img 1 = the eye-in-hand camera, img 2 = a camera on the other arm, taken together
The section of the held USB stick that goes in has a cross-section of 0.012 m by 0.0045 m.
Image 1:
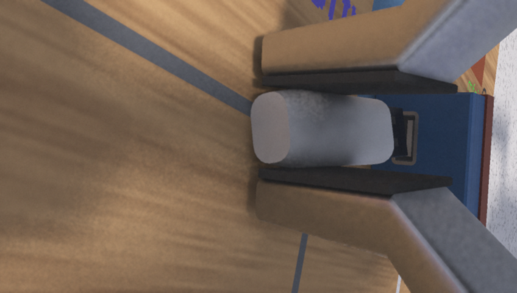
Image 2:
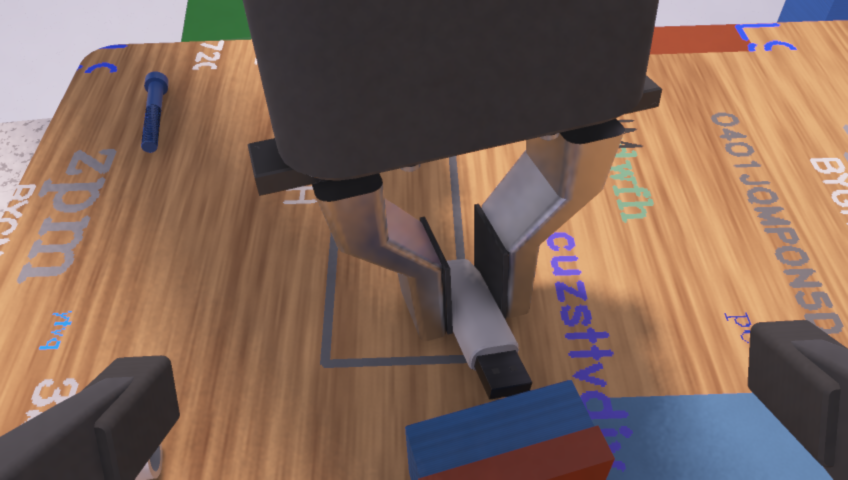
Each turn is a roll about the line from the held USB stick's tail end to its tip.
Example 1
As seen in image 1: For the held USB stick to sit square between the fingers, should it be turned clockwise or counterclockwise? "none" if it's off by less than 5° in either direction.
clockwise

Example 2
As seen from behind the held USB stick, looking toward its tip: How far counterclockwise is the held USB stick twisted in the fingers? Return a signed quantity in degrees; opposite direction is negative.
10
